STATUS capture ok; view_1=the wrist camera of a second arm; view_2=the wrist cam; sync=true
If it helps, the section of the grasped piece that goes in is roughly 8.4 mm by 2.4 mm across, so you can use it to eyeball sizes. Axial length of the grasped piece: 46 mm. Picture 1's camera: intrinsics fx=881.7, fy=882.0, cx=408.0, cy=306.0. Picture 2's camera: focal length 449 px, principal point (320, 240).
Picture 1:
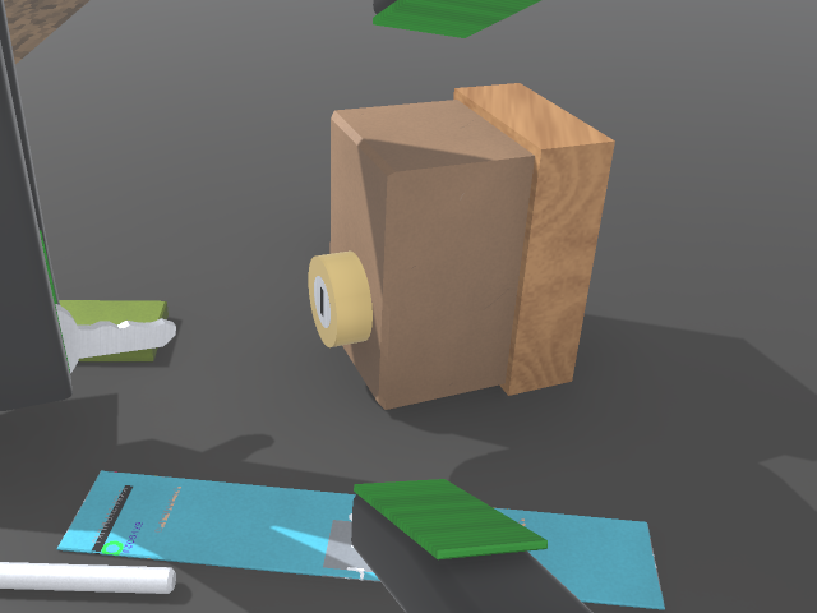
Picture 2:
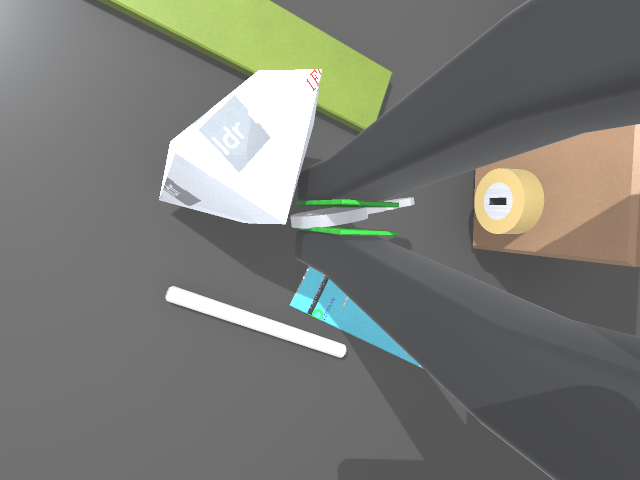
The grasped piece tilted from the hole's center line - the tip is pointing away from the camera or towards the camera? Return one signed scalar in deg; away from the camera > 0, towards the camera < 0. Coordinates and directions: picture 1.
12
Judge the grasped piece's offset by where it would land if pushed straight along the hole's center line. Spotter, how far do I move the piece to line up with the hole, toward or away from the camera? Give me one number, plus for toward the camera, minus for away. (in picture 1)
-0.6 mm
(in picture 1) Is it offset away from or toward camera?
Toward
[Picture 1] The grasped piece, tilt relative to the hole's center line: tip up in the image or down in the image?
Down
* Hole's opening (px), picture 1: (322, 302)
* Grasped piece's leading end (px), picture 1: (174, 328)
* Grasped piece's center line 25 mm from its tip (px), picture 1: (72, 341)
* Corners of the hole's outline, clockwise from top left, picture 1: (320, 285), (323, 290), (323, 318), (320, 313)
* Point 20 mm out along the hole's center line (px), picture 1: (249, 314)
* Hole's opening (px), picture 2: (497, 201)
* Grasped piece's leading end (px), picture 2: (411, 200)
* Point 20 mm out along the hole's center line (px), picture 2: (456, 200)
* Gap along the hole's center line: 3.96 cm
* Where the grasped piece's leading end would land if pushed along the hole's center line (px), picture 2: (497, 203)
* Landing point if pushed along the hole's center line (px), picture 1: (323, 303)
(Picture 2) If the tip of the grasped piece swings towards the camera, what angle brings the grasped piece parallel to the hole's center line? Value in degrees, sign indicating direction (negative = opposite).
9
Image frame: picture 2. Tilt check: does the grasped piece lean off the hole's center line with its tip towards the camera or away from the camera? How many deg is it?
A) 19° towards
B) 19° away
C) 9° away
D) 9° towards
C
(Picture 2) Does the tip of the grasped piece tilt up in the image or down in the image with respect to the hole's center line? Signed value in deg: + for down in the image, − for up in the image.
-9
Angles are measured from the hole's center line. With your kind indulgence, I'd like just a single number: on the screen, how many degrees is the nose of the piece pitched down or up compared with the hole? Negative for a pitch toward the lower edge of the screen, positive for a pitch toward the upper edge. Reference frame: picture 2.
+9°
